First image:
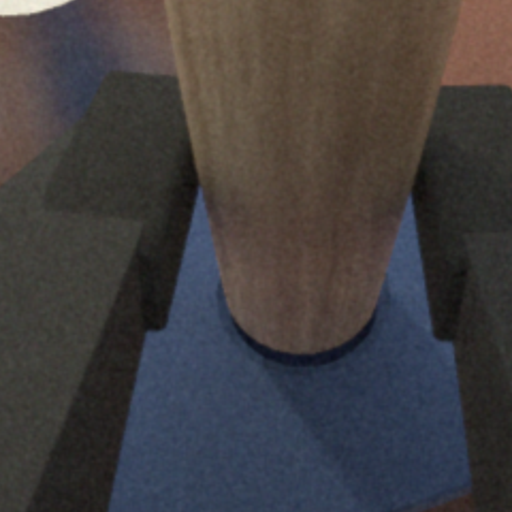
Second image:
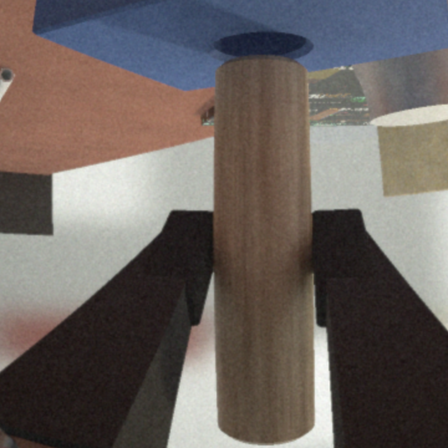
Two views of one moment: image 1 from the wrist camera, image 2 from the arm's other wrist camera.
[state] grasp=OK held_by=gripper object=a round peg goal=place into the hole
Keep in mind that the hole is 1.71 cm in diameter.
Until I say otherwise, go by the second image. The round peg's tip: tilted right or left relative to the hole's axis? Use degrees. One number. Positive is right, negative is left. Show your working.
Tip at [261, 67]
50 mm back along its center line: [264, 348]
If it were straight, that would be at [278, 346]
The difference has a component of 13.4 px left
At about 5.93 px/mm, that's 13.4 / 5.93 = 2.3 mm
Its back end leans asin(2.3 / 50) = 3° that way, so its tip points right
=> +3

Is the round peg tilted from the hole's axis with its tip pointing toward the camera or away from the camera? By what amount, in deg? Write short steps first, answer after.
If it were straight, the round peg would be seen about 74° from end-on
It's seen about 73° from end-on
Its back end leans 74 - 73 = 1° toward the camera, so its tip points away from the camera
=> Away, 1 degree
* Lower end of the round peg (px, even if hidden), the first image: [301, 285]
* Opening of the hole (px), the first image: [303, 295]
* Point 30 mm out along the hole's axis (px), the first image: [292, 183]
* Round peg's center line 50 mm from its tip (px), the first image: [311, 32]
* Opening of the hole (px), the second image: [260, 50]
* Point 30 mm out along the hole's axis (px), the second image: [269, 217]
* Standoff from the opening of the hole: 3.3 mm
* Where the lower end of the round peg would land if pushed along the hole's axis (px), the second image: [260, 50]
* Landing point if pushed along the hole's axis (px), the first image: [302, 294]
